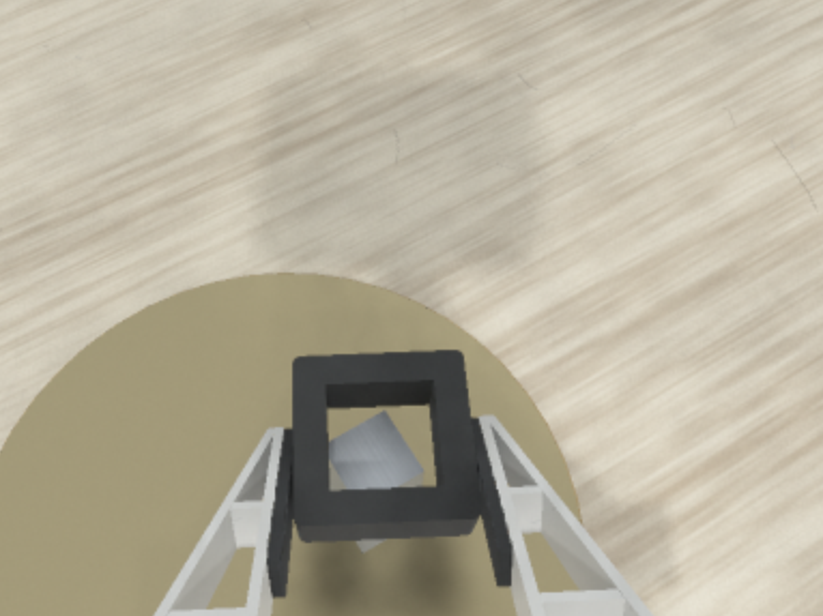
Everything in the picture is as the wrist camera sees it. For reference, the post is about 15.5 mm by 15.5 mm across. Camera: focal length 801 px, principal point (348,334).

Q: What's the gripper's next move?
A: Roll the gripped square ring 28° anticlockwise, as seen from its top. Then push it straight on.
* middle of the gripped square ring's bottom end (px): (381,455)
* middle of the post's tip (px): (372,458)
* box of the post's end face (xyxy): [321, 409, 424, 509]
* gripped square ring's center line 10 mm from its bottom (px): (382,438)
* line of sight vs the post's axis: 18°
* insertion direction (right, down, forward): [0.03, 0.44, 0.90]
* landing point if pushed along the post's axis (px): (381,458)
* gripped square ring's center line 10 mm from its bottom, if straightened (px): (381,439)
